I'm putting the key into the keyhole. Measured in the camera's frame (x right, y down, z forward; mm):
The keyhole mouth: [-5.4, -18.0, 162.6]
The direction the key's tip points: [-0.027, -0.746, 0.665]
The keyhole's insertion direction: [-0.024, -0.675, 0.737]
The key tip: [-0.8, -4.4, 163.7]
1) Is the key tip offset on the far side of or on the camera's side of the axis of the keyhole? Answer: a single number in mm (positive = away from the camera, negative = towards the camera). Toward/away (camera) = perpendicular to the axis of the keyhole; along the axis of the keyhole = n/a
11

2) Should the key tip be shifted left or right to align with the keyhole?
Left

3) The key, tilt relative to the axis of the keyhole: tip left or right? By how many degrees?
0 deg

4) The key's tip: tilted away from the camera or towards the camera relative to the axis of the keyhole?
Towards
